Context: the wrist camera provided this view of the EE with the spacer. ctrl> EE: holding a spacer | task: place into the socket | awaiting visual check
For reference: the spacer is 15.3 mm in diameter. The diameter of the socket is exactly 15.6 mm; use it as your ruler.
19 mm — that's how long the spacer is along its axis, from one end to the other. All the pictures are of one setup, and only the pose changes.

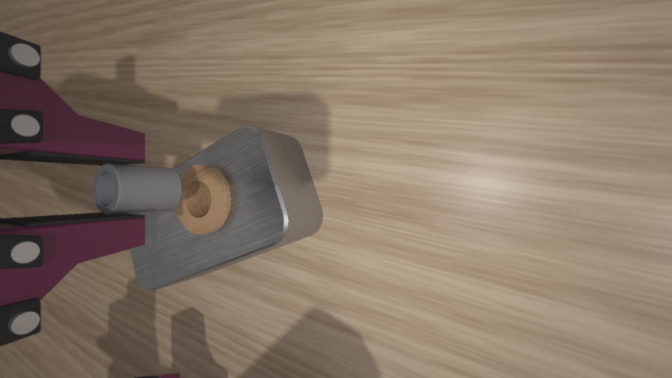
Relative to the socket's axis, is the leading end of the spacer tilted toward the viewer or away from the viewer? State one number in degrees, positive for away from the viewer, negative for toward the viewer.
-2
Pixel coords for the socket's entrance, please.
[197, 199]
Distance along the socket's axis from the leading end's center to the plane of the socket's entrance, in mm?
19.6 mm

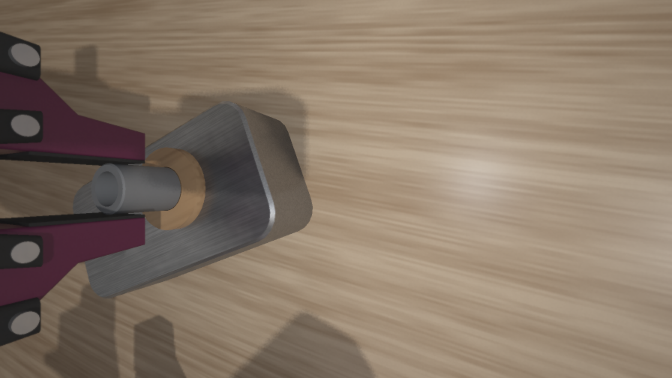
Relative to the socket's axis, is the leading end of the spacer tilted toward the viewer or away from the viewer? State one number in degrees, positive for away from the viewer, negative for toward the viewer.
0
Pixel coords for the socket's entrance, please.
[165, 188]
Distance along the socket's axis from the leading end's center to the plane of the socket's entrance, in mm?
0.2 mm

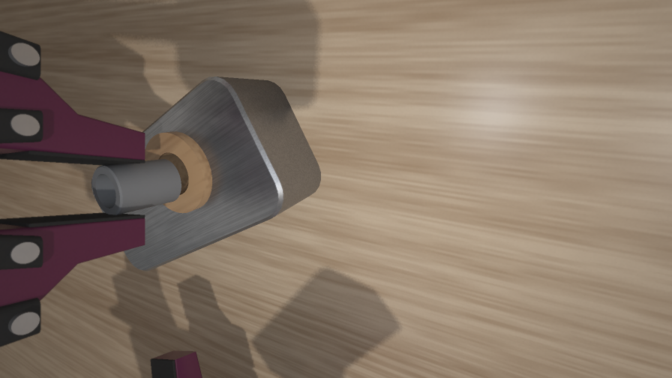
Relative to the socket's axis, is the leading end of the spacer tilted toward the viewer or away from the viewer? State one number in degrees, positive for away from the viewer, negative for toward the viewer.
-2
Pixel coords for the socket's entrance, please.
[172, 174]
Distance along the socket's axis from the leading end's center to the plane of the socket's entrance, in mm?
2.5 mm

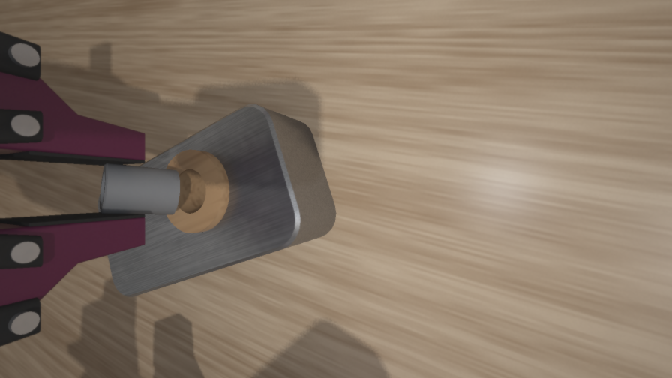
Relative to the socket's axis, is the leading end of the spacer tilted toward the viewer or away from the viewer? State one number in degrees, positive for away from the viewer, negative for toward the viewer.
-25
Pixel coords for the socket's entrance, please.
[189, 191]
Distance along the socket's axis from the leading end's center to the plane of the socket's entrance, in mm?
4.5 mm

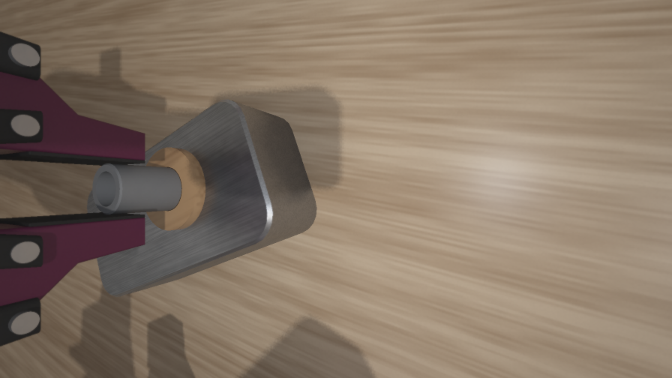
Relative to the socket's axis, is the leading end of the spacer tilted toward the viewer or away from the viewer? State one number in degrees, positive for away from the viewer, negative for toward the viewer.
0
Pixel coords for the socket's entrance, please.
[167, 189]
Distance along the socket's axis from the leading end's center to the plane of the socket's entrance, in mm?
0.2 mm

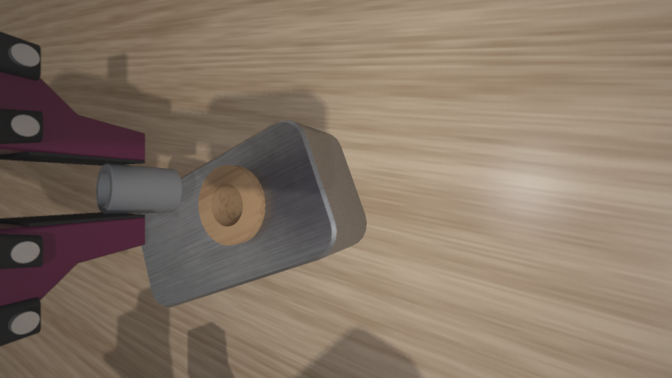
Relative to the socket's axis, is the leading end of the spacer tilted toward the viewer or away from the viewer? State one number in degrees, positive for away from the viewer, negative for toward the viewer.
-11
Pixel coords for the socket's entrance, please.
[226, 205]
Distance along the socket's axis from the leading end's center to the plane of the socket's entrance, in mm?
12.6 mm

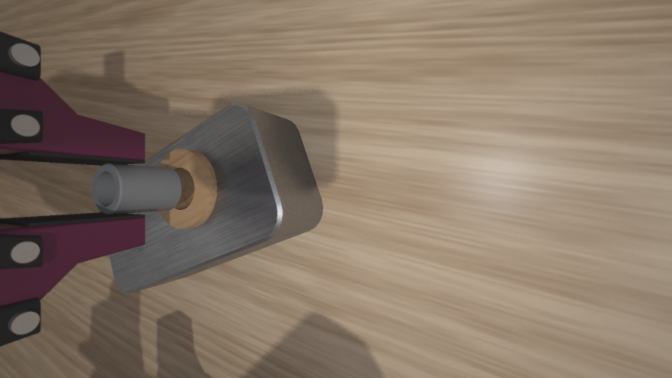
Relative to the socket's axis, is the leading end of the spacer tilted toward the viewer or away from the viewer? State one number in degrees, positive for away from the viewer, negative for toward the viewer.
0
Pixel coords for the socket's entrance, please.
[179, 188]
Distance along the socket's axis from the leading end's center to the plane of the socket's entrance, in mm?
5.1 mm

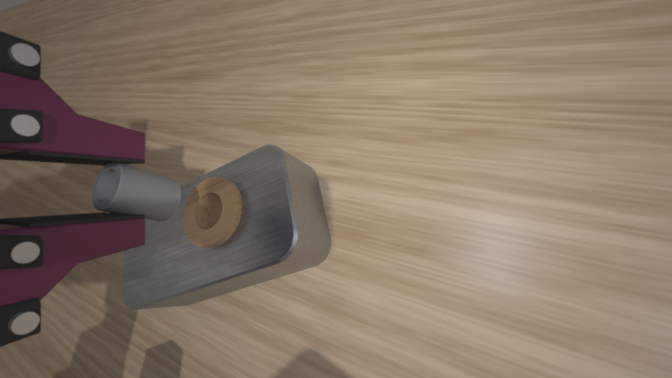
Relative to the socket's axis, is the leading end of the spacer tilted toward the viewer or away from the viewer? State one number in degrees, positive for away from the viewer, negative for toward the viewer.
-2
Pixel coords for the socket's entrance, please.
[208, 210]
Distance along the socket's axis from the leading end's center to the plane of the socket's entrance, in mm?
21.4 mm
